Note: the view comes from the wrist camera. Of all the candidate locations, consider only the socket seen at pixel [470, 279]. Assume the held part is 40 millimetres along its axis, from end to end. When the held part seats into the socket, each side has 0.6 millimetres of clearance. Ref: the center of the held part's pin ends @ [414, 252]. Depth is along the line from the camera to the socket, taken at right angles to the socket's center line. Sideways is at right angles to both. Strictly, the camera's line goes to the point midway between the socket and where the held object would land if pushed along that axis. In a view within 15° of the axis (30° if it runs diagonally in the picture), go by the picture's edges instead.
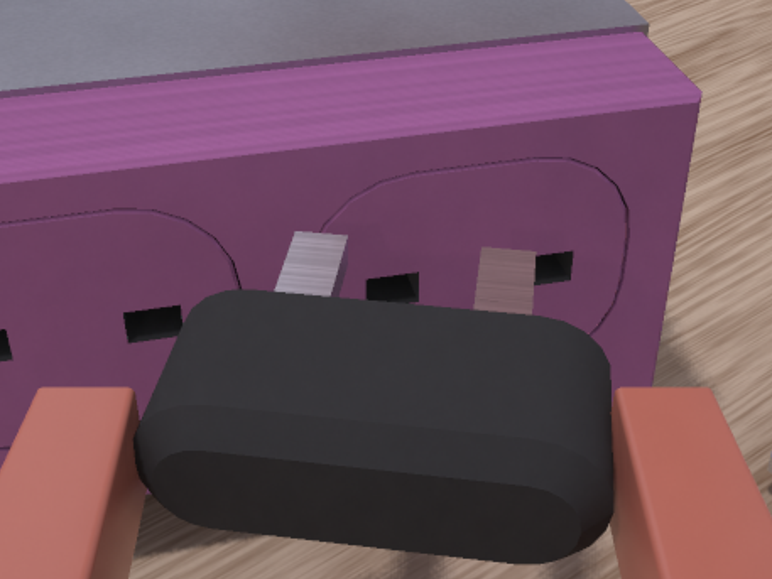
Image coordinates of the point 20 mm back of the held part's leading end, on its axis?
[391, 363]

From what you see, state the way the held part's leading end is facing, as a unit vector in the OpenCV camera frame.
[0.15, -0.58, 0.80]

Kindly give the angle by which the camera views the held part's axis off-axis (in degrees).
36.4

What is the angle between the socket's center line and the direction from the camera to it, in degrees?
39.7

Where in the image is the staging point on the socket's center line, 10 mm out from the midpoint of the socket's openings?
[492, 323]

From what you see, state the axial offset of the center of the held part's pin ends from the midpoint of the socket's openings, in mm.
13.7

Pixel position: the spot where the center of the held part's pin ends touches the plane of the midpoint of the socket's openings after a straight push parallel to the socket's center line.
[387, 193]

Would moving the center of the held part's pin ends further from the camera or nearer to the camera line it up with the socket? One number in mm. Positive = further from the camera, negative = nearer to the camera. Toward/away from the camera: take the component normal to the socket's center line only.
18.9

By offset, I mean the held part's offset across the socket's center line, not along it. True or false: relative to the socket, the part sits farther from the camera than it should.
False

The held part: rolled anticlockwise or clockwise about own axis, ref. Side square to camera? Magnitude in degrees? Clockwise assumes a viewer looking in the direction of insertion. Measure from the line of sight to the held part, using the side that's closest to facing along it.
8.2° anticlockwise

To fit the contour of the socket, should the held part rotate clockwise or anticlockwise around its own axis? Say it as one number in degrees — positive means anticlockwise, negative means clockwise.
0.3

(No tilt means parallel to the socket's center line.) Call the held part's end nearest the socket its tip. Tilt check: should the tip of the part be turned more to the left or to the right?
left

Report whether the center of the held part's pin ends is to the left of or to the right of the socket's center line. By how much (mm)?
4.9 mm left

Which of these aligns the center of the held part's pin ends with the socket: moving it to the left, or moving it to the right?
right
